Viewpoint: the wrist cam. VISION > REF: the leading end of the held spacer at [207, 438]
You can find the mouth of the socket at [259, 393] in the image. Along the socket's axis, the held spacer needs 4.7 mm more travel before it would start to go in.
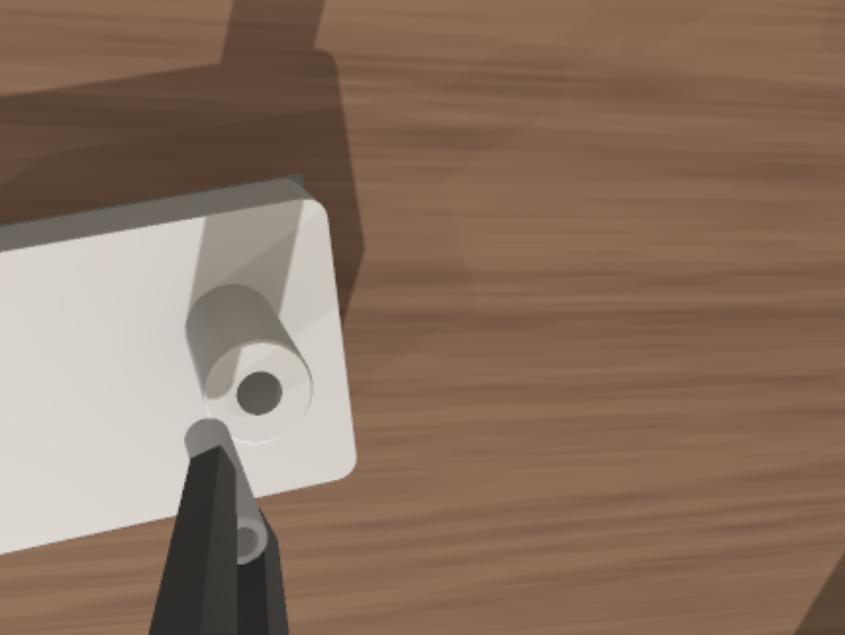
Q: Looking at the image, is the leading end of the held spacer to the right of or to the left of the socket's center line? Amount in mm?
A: 9.6 mm left

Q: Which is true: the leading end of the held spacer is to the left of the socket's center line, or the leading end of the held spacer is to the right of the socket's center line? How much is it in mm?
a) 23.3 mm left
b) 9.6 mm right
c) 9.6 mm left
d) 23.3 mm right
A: c

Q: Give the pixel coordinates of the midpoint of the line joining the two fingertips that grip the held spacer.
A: [235, 491]

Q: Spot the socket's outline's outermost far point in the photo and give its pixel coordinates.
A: [266, 413]

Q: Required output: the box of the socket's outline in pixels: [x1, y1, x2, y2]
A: [236, 371, 282, 415]

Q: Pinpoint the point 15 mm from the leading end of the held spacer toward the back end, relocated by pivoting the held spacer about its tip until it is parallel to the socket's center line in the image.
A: [221, 492]

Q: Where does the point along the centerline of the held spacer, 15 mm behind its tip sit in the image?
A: [228, 501]

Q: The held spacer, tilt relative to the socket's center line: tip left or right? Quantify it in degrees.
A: 1.4 degrees left

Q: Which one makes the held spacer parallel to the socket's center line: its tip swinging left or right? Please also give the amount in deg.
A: 1.4 degrees right

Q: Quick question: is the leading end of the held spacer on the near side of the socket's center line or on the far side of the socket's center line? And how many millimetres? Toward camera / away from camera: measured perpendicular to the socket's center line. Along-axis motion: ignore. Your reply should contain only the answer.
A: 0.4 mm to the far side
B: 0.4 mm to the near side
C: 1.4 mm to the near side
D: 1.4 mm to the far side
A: D

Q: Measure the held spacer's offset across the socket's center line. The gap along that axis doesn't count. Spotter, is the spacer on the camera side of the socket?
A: No

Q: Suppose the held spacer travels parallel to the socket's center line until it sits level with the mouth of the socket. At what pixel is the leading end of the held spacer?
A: [203, 424]

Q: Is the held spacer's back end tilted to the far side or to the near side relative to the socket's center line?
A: far side

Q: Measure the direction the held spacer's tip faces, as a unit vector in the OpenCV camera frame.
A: [-0.22, -0.27, 0.94]

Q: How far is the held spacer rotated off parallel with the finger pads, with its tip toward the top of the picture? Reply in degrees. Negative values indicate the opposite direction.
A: +6.1
